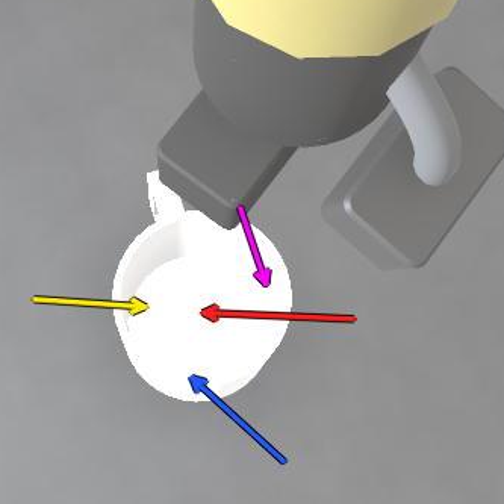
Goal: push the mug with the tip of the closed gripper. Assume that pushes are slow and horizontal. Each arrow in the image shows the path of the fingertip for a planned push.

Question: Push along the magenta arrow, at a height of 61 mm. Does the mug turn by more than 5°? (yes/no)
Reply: yes
